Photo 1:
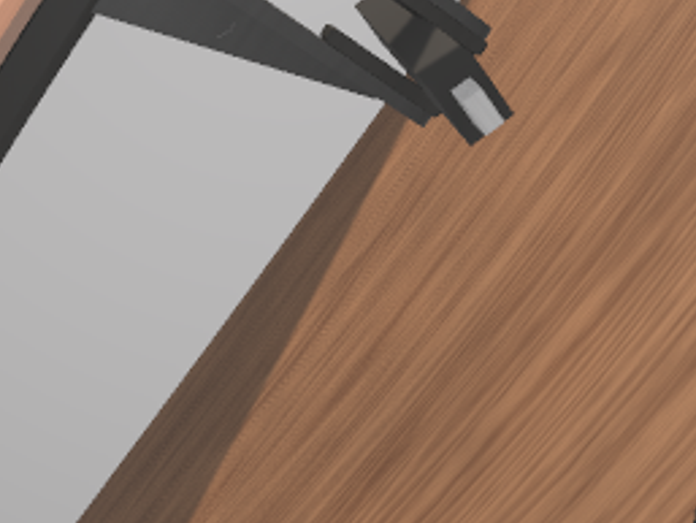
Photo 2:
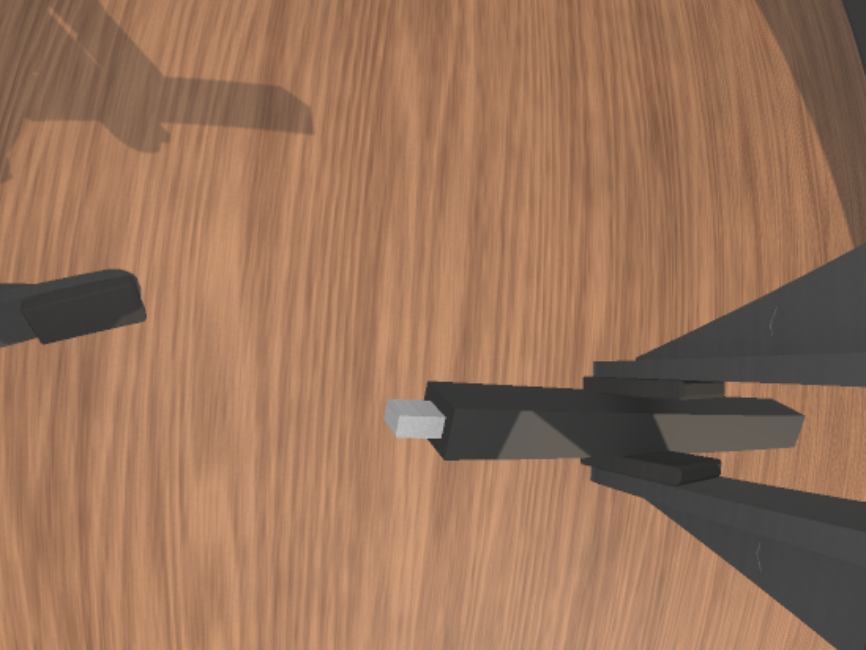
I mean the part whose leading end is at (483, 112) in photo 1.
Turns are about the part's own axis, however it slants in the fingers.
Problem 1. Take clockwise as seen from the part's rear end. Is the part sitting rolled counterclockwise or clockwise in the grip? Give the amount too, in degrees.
counterclockwise, 18.5°
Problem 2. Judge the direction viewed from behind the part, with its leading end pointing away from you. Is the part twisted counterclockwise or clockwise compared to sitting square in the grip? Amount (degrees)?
counterclockwise, 18.5°
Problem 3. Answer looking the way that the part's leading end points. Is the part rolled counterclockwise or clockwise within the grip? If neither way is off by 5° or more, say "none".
counterclockwise
